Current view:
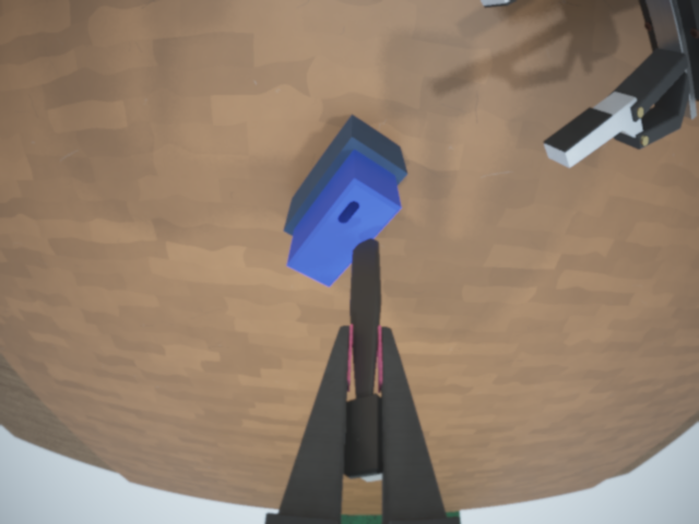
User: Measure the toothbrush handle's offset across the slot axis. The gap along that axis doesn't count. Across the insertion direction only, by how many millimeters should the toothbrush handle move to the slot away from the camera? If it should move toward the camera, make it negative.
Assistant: -5.5 mm

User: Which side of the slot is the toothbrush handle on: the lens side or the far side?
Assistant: the far side

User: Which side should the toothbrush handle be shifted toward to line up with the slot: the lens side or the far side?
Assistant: the lens side

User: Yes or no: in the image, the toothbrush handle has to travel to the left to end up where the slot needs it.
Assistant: Yes

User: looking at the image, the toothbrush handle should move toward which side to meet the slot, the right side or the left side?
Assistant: the left side

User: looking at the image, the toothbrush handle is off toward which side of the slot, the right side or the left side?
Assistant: the right side

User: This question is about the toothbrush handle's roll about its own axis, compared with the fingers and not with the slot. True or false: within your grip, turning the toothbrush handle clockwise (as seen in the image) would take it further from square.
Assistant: False

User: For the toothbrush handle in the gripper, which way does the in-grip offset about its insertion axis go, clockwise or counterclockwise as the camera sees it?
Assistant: counterclockwise

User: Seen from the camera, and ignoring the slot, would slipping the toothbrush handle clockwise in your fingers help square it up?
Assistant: Yes

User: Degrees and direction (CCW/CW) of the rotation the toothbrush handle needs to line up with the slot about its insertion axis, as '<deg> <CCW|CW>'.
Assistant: 25 CCW

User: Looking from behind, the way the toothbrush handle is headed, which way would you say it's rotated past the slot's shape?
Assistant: Clockwise.
